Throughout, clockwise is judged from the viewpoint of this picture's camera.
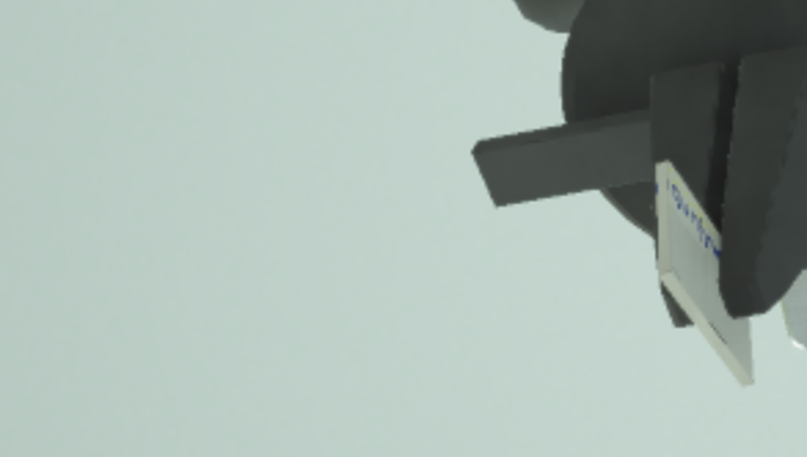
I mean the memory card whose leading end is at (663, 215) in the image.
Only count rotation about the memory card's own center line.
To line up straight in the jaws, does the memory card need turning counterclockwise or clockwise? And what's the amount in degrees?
6° clockwise

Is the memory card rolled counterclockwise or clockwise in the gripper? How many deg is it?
6° counterclockwise
